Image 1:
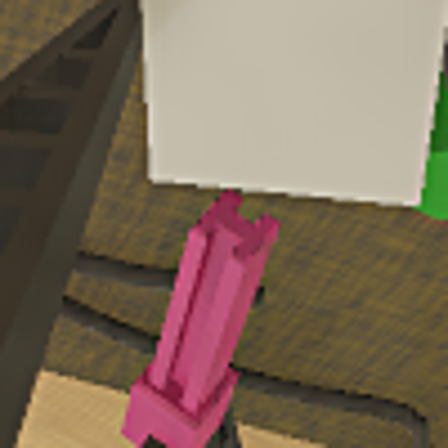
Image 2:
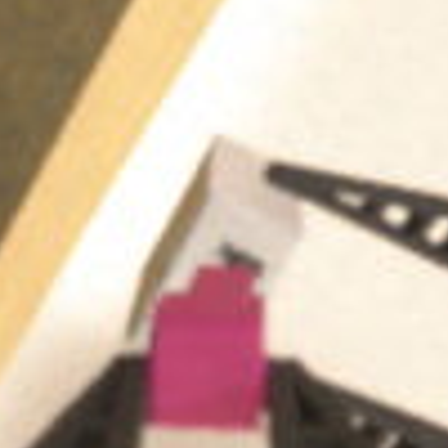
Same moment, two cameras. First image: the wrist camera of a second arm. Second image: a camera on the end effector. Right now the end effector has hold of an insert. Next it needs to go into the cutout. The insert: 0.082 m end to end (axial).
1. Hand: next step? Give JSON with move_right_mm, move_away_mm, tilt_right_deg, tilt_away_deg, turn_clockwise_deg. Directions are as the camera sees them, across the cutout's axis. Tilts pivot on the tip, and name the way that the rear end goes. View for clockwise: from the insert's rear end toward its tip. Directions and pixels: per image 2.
{"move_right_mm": 0.9, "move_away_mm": 3.5, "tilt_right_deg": 1, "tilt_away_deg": 12, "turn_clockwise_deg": 27}

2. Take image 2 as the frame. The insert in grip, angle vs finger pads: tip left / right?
right

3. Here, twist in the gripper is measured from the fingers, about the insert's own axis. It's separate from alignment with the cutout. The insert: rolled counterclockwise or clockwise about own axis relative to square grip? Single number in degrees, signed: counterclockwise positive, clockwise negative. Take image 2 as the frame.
0
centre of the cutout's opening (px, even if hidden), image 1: (253, 149)
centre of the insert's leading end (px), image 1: (236, 224)
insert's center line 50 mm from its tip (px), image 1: (192, 362)
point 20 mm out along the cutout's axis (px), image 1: (251, 234)
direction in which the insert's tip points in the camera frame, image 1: [0.16, -0.64, -0.75]
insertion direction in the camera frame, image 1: [0.00, -0.75, -0.66]
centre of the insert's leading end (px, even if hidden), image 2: (225, 293)
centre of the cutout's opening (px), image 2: (230, 275)
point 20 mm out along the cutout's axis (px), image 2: (229, 309)
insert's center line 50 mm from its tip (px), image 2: (215, 335)
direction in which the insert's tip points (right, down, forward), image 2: [0.14, -0.20, 0.97]
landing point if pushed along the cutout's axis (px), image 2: (227, 259)
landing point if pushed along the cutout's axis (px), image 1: (237, 136)
